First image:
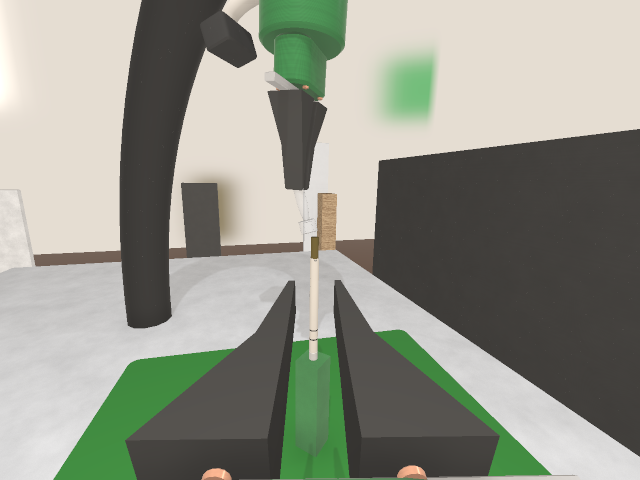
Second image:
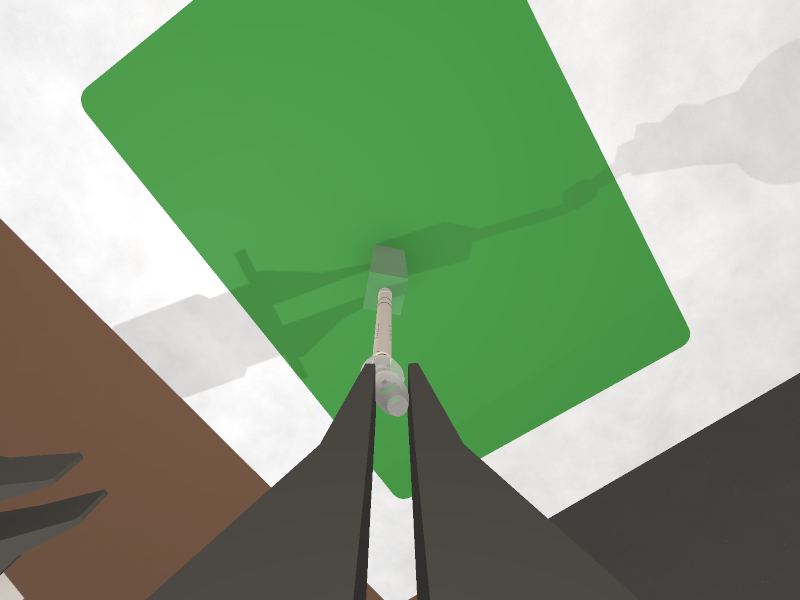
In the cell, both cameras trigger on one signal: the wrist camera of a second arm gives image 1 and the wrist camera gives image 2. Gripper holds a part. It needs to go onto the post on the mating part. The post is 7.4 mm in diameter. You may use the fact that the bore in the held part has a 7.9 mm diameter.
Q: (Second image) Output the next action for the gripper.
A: Tilt the part's tail end 4.8° left and 19.0° away from the camera, pivoting on its leading end. Shift the part 5.2 mm away from the camera. Then slide it straight on.
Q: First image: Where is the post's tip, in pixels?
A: (314, 237)
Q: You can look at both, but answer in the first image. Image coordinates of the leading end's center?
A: (309, 232)
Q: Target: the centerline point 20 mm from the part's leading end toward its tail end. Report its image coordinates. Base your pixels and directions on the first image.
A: (304, 211)
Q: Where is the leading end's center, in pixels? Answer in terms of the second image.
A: (380, 374)
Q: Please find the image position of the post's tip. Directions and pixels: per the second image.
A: (380, 382)
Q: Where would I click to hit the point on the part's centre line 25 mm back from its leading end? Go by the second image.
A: (386, 384)
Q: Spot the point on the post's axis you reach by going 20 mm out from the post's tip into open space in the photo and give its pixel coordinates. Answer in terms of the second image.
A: (379, 408)
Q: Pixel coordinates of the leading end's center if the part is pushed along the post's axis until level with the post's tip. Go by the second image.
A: (380, 370)
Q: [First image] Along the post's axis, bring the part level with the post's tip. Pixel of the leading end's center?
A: (309, 236)
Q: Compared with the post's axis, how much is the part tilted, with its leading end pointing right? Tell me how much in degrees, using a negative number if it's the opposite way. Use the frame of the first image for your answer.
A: 15.1
